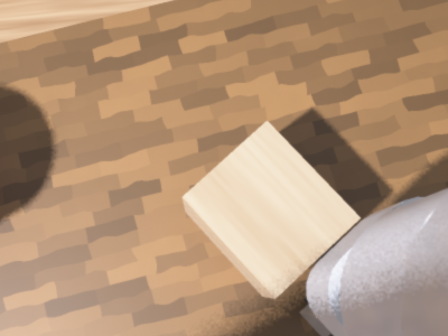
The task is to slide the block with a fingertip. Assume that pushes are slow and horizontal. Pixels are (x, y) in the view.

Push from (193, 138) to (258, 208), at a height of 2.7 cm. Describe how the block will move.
It slides along with almost no turn.
